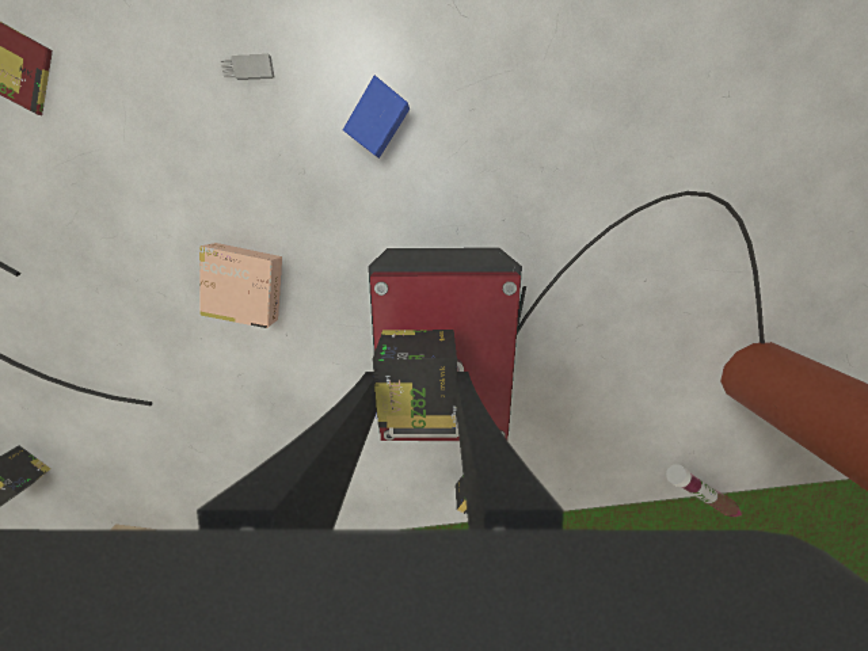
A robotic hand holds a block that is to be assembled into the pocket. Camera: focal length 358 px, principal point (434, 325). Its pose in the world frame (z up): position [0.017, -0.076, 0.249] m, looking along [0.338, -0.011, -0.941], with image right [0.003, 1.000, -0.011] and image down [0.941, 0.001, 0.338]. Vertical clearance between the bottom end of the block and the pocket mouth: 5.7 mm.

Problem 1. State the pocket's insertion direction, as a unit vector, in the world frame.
[0.00, 0.00, -1.00]
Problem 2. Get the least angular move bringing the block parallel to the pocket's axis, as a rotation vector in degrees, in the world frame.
[0, -2, 0]
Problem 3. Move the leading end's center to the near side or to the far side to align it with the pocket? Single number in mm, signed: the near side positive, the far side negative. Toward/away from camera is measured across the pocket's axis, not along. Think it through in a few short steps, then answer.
Leading end at (419, 361), pocket at (424, 407)
Gap along the axis ≈ 5.7 mm
Pushed straight in, it lands at (419, 356)
Its miss has a component of 50.4 px to the near side
Scale that way ≈ 1.83 px/mm
Offset = 50.4 / 1.83 = 27.5 mm
Final answer: -27.5
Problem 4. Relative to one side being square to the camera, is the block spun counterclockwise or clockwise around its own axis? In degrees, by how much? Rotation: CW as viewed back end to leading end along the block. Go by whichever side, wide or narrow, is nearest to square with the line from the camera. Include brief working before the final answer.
Across its leading end, its midline runs from (384, 361) to (453, 361)
Square to the camera, that would run from (384, 358) to (453, 364)
So it's rolled about 7° counterclockwise
Final answer: Counterclockwise, 7°
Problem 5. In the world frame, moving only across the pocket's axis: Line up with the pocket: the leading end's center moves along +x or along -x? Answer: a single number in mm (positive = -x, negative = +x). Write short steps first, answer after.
Move right ≈ 4.2 mm, along [0.09, 1.00, 0.00]
Move to the far side ≈ 27.5 mm, along [1.00, -0.09, 0.00]
x: 4.2 × 0.09 + 27.5 × 1.0 = 27.9 mm
Final answer: -27.9
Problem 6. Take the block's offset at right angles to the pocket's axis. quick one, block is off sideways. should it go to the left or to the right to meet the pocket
to the right
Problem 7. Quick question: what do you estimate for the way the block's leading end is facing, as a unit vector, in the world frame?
[-0.04, 0.00, -1.00]
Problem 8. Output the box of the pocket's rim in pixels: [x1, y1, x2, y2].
[390, 378, 456, 434]
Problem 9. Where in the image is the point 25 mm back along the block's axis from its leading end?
(416, 391)
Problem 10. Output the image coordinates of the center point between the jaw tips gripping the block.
(417, 387)
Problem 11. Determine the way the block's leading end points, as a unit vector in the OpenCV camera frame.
[0.01, -0.37, 0.93]
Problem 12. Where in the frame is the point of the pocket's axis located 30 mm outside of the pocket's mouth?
(421, 447)
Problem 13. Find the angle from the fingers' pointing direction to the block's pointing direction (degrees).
13°
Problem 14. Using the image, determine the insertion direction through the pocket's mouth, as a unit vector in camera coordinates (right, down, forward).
[0.01, -0.34, 0.94]
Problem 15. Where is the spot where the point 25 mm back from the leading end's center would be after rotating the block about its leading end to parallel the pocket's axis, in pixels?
(415, 389)
